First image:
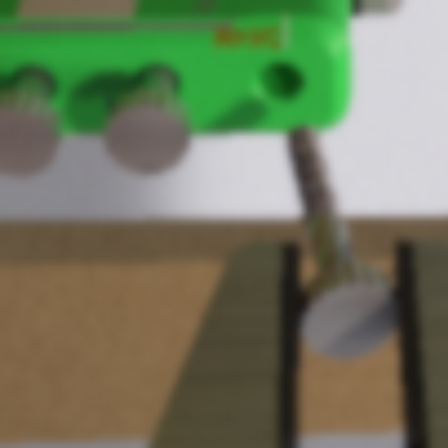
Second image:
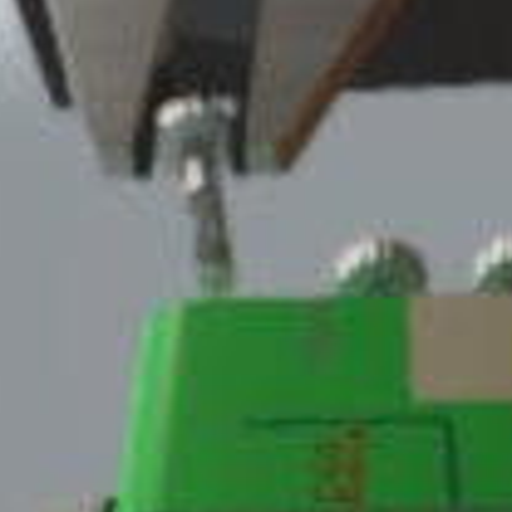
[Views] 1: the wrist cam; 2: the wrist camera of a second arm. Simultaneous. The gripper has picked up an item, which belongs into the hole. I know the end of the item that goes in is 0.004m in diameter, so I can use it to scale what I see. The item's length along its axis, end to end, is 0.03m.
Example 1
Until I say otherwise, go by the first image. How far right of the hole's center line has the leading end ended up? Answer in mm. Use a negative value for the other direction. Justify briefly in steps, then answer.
Leading end at (301, 138), hole at (279, 83)
Gap along the axis ≈ 10.7 mm
Pushed straight in, it lands at (302, 84)
Its miss has a component of 23.3 px right
Scale that way ≈ 8.49 px/mm
Offset = 23.3 / 8.49 = 2.7 mm
Final answer: +2.7
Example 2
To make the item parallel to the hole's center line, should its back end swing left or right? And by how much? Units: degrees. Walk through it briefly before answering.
Leading end at (301, 138)
20 mm back along its center line: (333, 254)
If it were straight, that would be at (300, 256)
The difference has a component of 32.9 px right
At about 10.03 px/mm, that's 32.9 / 10.03 = 3.3 mm
Its back end leans asin(3.3 / 20) = 9° that way, so its leading end points left
Final answer: left, 9°
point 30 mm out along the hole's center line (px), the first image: (273, 250)
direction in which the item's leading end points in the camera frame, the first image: [-0.22, -0.51, 0.83]
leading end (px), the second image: (218, 282)
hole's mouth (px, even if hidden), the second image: (238, 345)
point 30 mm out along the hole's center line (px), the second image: (253, 176)
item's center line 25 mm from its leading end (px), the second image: (197, 154)
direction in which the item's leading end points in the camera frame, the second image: [0.20, 0.62, -0.76]
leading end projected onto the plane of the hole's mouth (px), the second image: (210, 348)
